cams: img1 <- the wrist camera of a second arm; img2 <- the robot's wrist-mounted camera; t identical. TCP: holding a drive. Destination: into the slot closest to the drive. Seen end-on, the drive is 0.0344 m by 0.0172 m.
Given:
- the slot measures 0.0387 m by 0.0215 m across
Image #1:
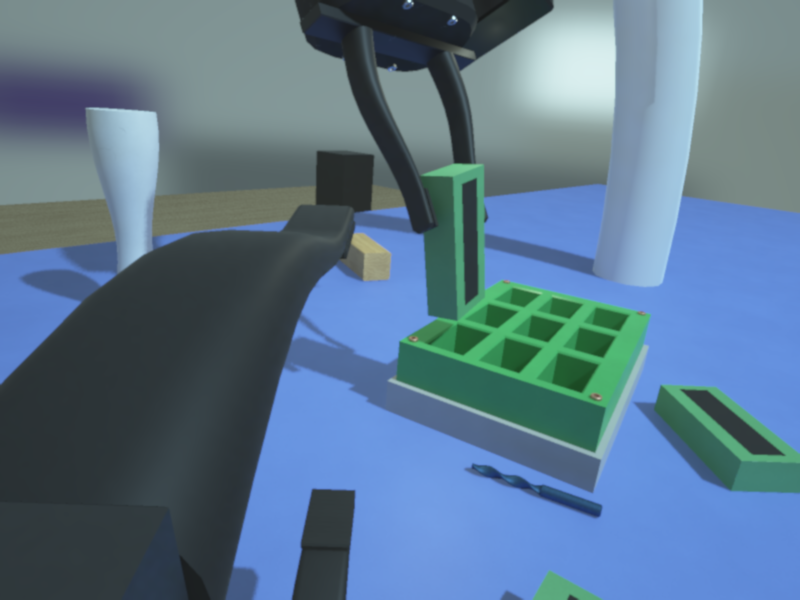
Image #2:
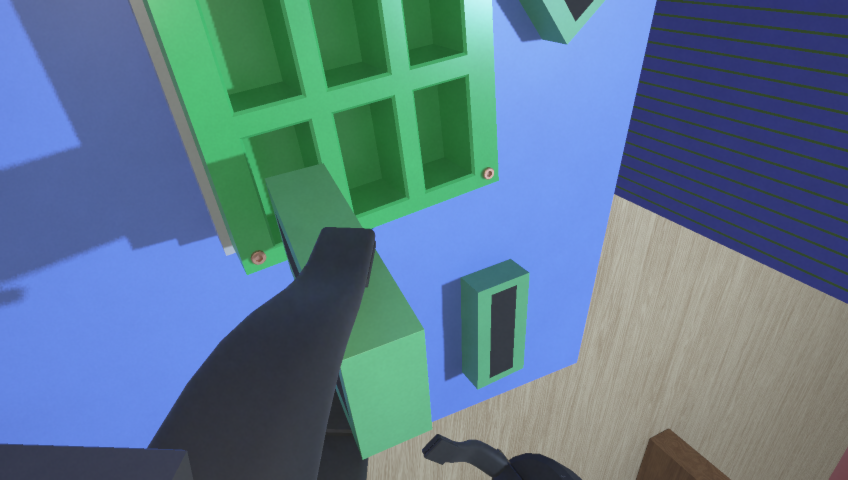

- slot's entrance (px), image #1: (459, 337)
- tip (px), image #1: (457, 306)
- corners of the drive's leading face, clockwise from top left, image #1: (427, 315), (457, 292), (485, 297), (457, 321)
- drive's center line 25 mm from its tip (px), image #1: (455, 261)
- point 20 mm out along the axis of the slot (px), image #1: (463, 303)
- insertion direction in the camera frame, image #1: [-0.08, 0.94, 0.33]
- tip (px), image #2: (306, 218)
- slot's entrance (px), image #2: (292, 185)
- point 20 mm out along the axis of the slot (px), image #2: (311, 208)
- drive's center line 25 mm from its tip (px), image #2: (328, 266)
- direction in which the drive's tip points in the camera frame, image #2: [-0.40, -0.55, 0.73]
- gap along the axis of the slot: 18.8 mm
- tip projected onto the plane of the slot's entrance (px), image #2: (288, 196)
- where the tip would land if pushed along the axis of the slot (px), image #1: (453, 338)
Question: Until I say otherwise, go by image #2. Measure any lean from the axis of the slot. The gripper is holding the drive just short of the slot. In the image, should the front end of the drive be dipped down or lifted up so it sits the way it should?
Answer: down
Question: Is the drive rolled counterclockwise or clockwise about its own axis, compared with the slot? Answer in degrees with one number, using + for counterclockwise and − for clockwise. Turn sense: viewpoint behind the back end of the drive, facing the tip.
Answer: 0
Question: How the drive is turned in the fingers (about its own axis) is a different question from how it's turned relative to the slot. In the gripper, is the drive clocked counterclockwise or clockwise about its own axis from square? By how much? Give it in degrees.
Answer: 10° counterclockwise
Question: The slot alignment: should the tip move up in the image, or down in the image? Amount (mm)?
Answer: 3.5 mm up
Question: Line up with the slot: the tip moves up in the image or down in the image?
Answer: up
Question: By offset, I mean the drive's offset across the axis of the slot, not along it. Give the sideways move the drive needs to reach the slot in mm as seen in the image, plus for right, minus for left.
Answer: +1.8 mm
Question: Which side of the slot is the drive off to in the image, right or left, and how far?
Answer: Left, 1.8 mm
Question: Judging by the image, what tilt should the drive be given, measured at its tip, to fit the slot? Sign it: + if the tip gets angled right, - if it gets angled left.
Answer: -5°
